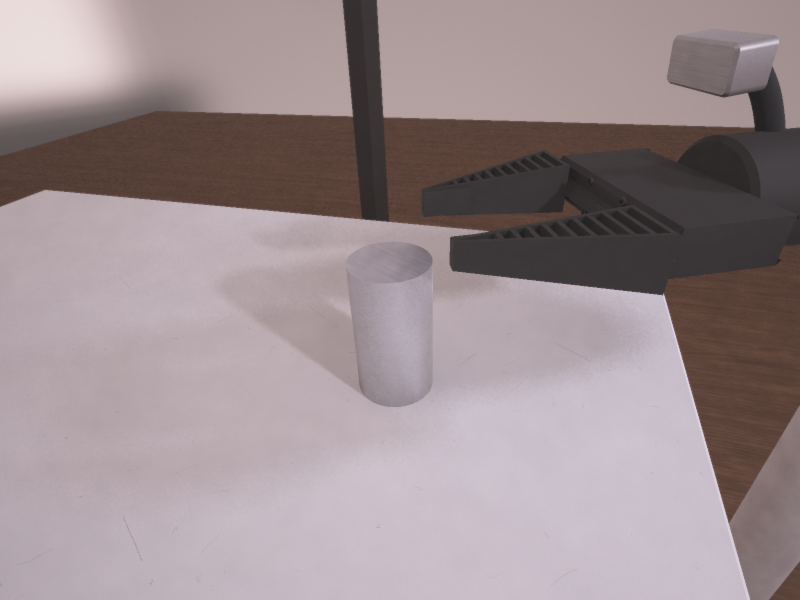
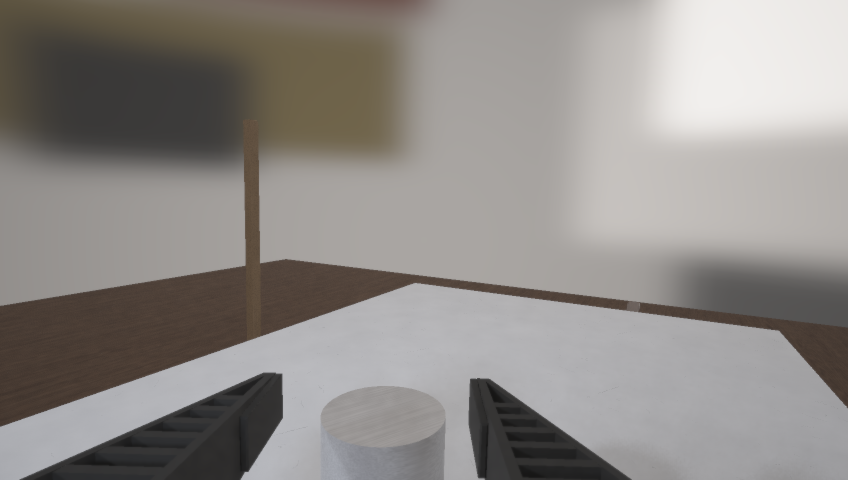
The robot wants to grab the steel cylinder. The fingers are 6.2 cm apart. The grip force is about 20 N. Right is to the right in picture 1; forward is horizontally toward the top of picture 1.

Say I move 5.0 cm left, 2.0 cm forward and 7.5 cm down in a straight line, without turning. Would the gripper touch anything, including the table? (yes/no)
yes
